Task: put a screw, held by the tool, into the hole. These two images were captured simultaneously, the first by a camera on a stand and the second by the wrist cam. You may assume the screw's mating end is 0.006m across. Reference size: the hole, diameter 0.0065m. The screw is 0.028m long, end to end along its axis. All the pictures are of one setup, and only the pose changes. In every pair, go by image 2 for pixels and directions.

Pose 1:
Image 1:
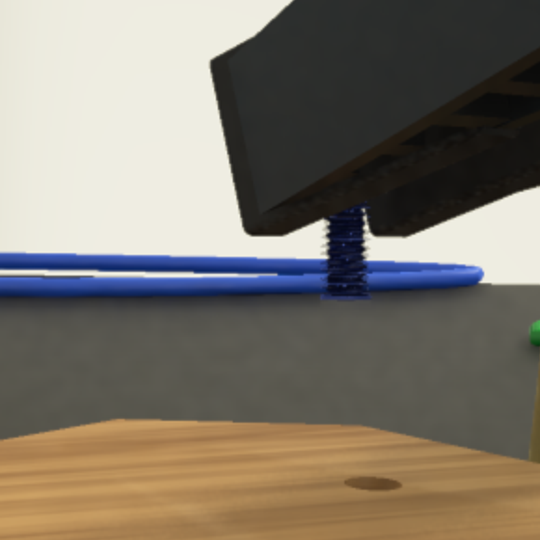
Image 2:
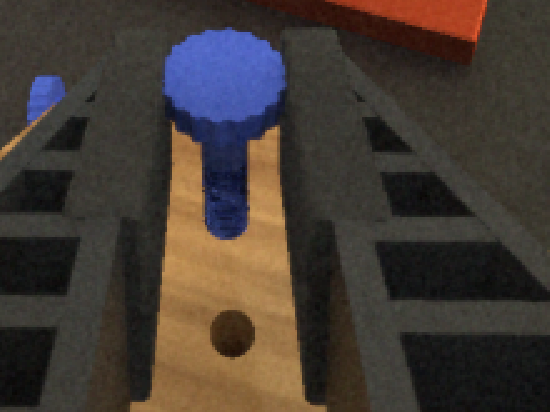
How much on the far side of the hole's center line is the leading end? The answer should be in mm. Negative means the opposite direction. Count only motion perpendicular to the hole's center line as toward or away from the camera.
6.0

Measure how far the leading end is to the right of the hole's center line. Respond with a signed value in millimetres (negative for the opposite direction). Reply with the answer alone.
1.5

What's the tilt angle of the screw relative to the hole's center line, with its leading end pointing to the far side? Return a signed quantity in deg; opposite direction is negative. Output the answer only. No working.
-6

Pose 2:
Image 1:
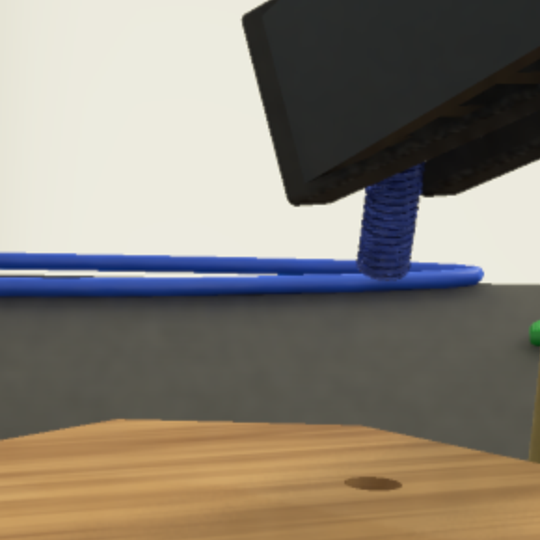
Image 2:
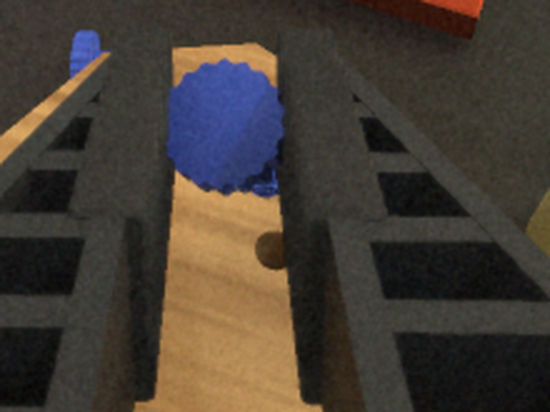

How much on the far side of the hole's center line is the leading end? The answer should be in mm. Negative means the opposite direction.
-1.9

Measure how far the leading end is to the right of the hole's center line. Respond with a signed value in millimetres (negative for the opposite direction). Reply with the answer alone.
-1.9

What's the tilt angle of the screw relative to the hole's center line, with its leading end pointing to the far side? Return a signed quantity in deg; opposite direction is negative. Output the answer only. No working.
19
